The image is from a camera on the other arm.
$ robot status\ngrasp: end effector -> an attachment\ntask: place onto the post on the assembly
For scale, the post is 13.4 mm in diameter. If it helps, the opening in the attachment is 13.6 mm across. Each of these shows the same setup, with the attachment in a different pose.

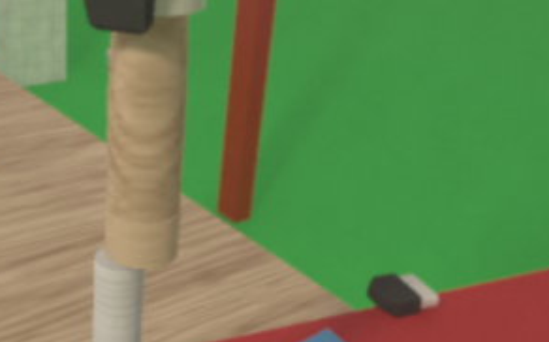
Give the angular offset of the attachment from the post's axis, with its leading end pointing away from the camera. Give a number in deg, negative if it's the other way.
0
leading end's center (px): (141, 250)
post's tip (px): (120, 257)

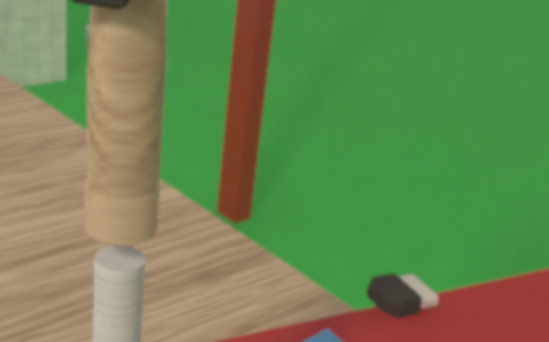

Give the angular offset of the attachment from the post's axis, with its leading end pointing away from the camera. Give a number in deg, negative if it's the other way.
0
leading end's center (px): (121, 227)
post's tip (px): (120, 257)

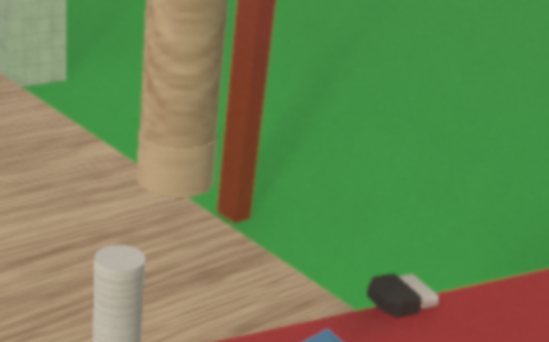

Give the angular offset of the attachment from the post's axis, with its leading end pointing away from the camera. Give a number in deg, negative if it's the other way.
0
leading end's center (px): (175, 181)
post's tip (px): (120, 257)

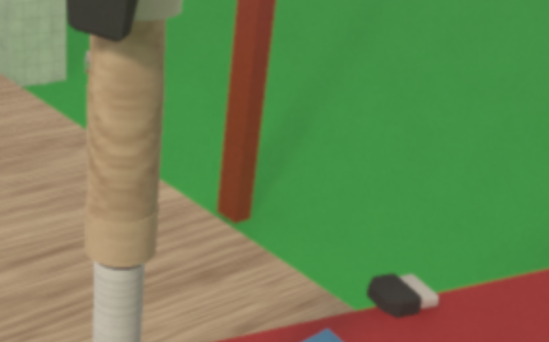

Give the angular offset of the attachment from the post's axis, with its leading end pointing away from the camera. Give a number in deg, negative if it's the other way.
0
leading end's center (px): (120, 249)
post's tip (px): (120, 257)

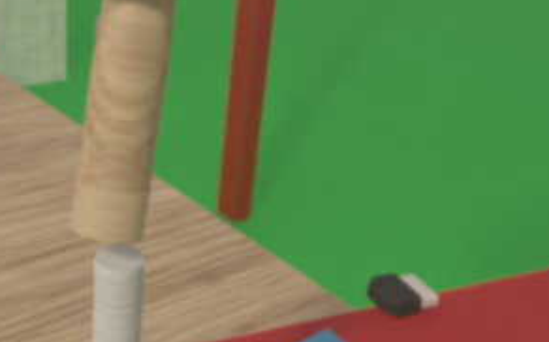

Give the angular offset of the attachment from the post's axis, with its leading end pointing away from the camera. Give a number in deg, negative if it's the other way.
-12
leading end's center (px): (106, 231)
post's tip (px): (120, 257)

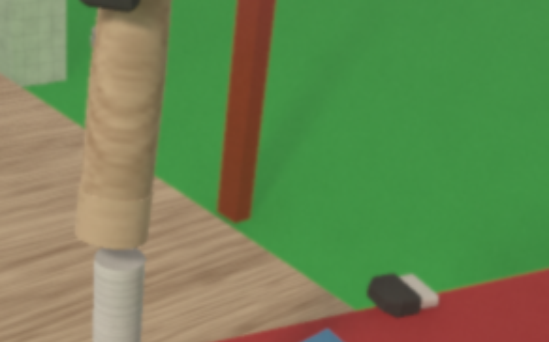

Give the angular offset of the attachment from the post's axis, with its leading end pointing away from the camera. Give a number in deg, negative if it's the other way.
-9
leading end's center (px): (111, 236)
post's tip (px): (120, 257)

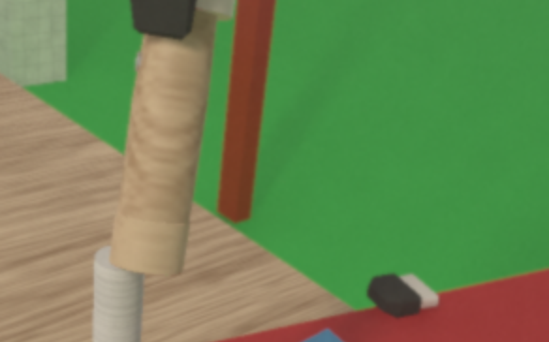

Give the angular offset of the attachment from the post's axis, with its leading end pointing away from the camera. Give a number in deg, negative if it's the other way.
-20
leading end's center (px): (145, 266)
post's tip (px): (120, 257)

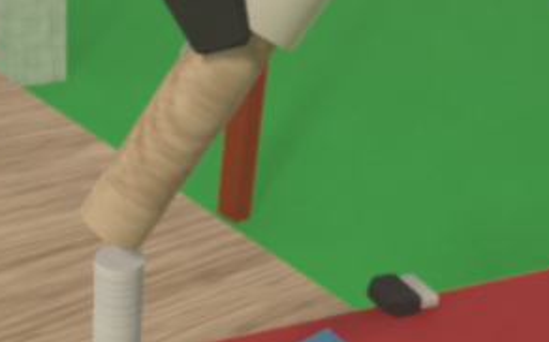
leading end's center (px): (111, 226)
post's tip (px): (120, 257)
